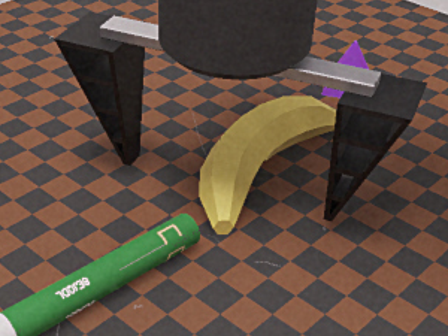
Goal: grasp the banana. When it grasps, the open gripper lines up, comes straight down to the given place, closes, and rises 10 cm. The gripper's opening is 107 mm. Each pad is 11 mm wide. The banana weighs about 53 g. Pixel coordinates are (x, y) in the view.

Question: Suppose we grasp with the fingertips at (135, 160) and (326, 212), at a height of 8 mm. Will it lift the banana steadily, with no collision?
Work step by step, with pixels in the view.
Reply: Way in: clear.
The fingers overlap it by 17 mm from their tips.
Width at the pads: 29 mm
Once gripped, the pads press on it about 5° from head-on.
Weight: about 53 g
Center of mass: (258, 145), 35 mm horizontally from the middle of where it's gripped
The pads can hold that.
Answer: Yes.
